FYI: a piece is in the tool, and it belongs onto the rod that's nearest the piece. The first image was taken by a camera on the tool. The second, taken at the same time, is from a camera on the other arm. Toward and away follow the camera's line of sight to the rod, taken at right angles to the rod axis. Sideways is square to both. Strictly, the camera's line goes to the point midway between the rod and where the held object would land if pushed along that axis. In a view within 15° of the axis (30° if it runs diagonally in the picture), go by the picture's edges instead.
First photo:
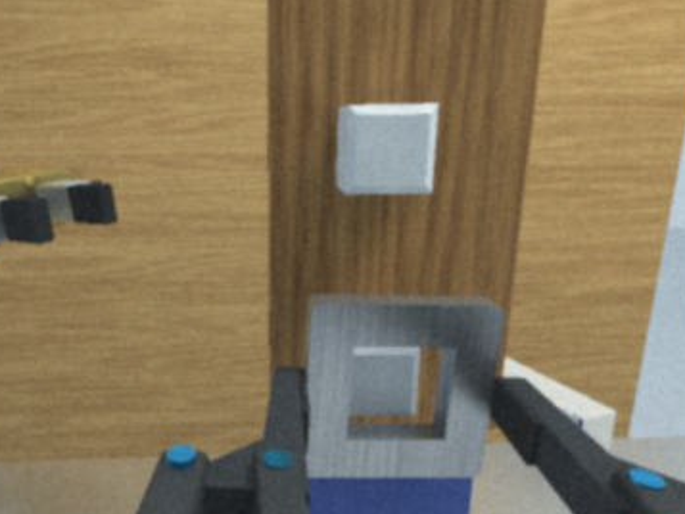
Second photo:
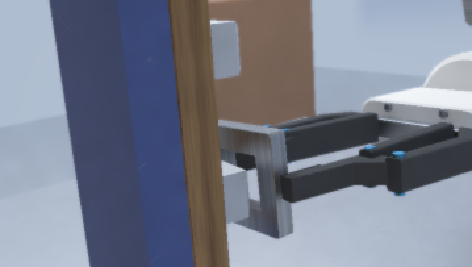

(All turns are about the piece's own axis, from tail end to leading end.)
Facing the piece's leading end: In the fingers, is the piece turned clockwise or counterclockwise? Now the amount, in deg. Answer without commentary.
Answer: 0 deg
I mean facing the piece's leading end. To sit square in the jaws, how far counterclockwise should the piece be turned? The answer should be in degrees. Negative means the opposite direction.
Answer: 0
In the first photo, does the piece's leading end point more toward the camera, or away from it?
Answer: Away
